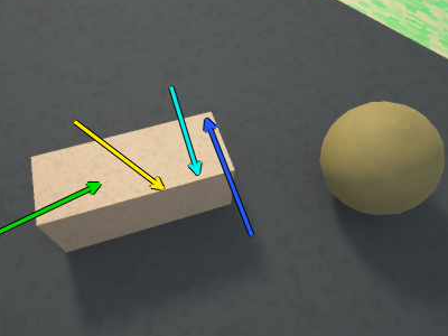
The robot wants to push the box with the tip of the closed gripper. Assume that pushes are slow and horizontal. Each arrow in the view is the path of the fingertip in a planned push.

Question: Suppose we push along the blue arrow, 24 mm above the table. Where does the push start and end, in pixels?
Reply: From (251, 234) to (206, 120)

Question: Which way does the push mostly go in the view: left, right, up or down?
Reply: up

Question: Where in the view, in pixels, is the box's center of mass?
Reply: (138, 182)

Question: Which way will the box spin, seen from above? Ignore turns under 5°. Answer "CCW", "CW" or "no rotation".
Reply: CCW
